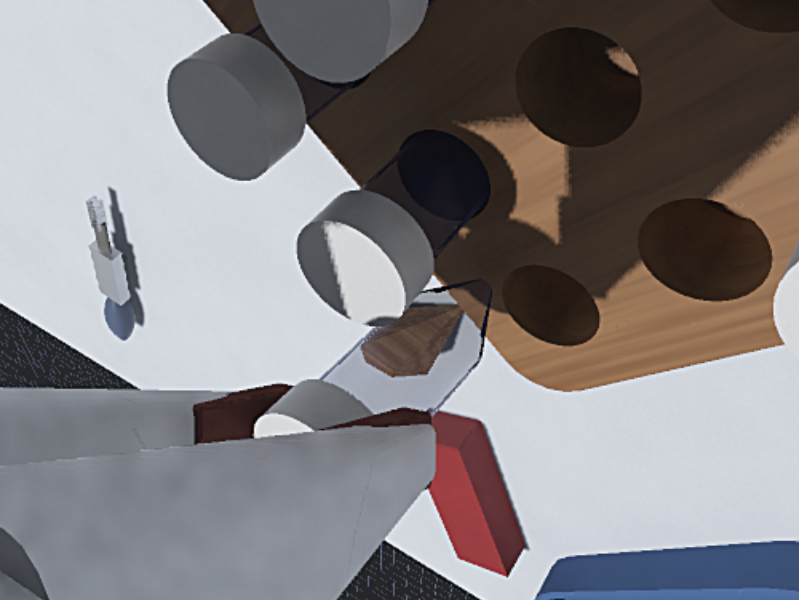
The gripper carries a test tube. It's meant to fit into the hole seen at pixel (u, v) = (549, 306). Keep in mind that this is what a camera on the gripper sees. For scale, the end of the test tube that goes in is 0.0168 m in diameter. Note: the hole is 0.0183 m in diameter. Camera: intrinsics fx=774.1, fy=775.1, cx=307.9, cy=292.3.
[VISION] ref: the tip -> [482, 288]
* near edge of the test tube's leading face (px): [486, 281]
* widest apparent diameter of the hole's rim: 106 px
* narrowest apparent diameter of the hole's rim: 70 px
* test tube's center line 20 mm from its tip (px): [424, 348]
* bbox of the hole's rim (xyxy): [501, 265, 599, 346]
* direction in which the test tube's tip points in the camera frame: [0.62, -0.51, 0.59]
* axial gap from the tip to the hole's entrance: 2.2 mm
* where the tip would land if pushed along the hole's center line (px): [487, 281]
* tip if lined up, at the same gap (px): [543, 314]
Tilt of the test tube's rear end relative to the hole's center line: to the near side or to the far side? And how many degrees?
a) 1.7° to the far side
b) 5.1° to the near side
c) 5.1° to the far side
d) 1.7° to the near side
b
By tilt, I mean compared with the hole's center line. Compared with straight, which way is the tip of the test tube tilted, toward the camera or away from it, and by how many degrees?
Away from the camera, 5.1°
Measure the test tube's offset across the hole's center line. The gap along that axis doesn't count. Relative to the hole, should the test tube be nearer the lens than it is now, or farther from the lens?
Nearer
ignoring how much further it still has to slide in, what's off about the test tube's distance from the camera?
it's too far
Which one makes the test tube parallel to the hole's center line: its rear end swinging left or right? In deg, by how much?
4.1° right
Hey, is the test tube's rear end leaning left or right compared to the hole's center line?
left
